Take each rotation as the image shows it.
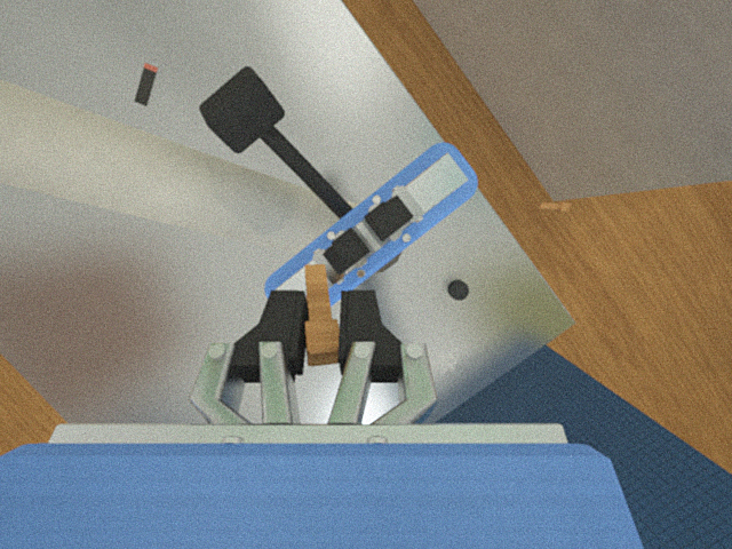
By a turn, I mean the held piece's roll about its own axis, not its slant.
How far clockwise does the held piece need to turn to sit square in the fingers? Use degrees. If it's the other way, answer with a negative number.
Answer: -6.8
